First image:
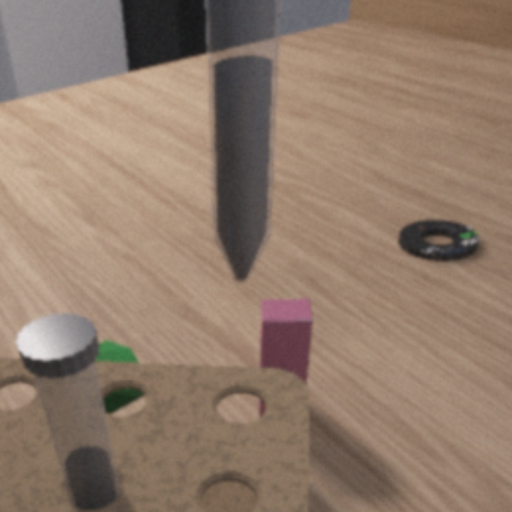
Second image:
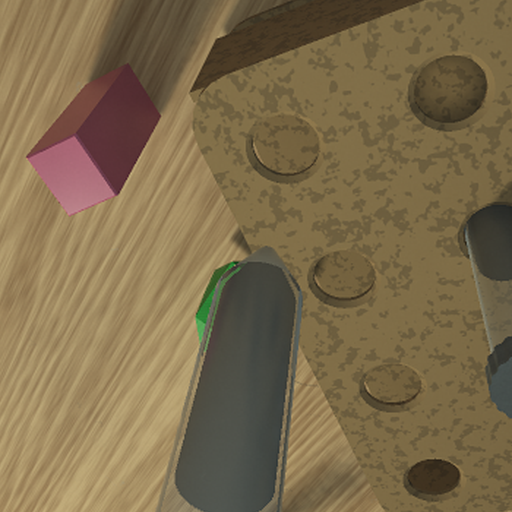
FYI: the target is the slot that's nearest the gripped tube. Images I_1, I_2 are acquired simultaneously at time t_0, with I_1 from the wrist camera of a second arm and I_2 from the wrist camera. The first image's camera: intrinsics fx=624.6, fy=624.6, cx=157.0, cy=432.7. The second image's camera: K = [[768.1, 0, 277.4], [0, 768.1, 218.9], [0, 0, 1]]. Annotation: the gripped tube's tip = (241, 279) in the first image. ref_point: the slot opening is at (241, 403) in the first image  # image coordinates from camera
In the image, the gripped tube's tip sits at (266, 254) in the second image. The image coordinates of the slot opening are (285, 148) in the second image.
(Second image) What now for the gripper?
It's lined up and straight, so slide it straight in.
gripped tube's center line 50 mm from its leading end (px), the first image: (242, 116)
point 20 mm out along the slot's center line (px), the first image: (241, 362)
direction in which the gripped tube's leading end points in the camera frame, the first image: [0.09, 0.72, 0.69]
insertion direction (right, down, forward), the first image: [0.09, 0.72, 0.68]
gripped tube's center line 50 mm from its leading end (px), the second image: (236, 420)
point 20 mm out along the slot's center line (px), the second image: (279, 182)
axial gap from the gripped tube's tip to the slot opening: 54 mm
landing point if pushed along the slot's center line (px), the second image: (286, 148)
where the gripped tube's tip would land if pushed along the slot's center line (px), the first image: (241, 404)
